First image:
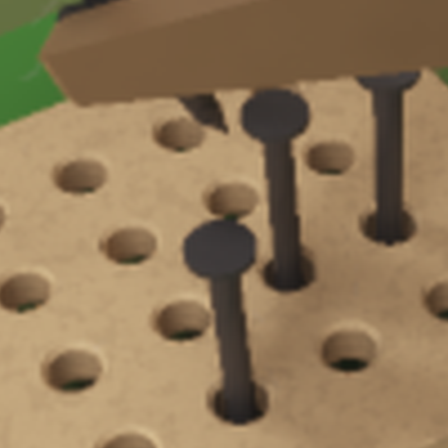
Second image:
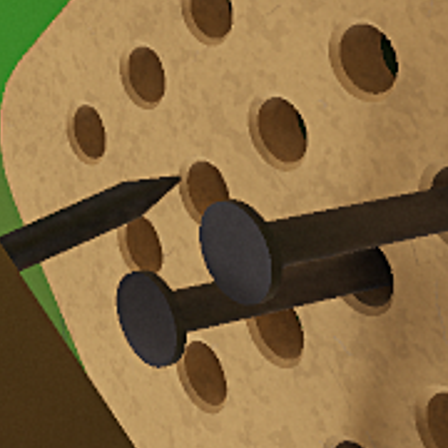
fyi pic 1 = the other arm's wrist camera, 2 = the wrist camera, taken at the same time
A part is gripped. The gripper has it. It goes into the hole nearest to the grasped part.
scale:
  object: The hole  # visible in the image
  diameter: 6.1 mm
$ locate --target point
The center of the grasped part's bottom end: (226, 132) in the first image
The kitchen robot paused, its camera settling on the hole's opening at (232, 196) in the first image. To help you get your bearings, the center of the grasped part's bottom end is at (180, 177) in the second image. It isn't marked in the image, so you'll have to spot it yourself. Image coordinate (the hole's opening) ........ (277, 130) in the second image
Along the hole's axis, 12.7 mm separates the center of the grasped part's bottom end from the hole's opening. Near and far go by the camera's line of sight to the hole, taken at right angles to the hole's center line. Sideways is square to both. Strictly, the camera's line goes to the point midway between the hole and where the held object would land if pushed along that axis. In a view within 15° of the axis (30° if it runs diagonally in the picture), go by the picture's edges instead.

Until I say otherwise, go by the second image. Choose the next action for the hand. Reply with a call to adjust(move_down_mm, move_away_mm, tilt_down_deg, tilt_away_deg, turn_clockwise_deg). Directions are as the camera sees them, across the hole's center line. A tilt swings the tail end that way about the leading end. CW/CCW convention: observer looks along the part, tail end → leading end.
adjust(-2.6, 0.0, -13, -22, 0)
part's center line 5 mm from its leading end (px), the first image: (207, 111)
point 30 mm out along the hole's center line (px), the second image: (13, 173)
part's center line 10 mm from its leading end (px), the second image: (81, 221)
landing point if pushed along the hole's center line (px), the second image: (286, 159)
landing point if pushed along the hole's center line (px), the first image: (236, 212)
